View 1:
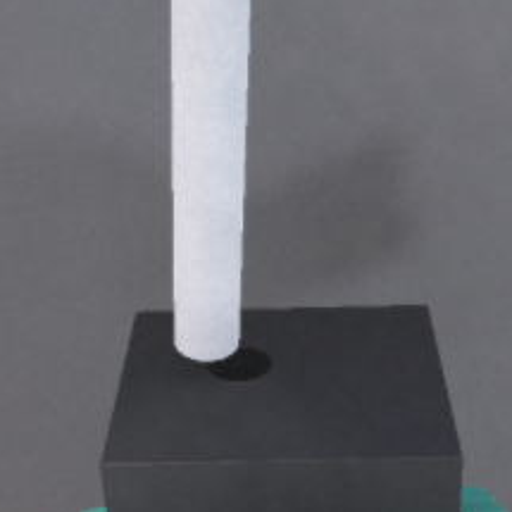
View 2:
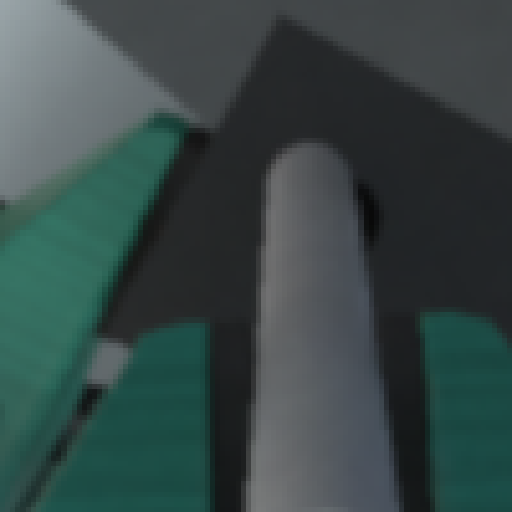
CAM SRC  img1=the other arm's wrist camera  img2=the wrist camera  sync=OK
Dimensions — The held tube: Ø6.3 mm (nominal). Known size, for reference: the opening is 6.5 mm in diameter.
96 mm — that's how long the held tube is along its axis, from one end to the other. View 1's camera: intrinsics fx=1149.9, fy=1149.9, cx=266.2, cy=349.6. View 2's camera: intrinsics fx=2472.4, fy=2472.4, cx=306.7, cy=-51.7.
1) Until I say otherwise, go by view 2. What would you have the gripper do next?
Tilt the held tube's rear end 10° toward the top of the picture, pivoting on its tip. Shift the held tube 2 mm to the right and 3 mm toward the bottom of the picture. Then guide it straight in.
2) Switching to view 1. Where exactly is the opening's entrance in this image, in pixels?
(239, 364)
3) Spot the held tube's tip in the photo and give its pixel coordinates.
(206, 340)
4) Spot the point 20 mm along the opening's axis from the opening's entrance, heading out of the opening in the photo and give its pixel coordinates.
(229, 173)
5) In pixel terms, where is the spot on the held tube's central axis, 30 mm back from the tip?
(209, 55)
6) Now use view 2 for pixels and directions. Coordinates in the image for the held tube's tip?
(310, 184)
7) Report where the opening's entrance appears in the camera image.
(338, 218)
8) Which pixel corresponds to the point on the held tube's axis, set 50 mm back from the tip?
(315, 327)
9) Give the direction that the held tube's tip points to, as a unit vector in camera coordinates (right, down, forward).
[-0.01, -0.06, 1.00]
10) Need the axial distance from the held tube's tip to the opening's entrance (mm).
2 mm
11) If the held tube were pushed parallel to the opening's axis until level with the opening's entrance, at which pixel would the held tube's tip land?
(310, 184)
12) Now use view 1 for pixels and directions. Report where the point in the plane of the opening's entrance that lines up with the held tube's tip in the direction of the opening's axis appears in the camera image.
(208, 358)
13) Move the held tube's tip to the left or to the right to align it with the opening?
right
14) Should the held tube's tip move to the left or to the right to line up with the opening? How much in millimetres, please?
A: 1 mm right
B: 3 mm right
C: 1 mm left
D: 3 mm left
B
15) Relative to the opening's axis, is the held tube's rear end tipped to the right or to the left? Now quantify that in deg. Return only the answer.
right, 4°
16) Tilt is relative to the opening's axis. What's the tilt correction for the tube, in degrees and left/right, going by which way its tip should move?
4° right
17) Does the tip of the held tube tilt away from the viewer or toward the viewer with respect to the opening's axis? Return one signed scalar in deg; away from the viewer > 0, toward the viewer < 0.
9
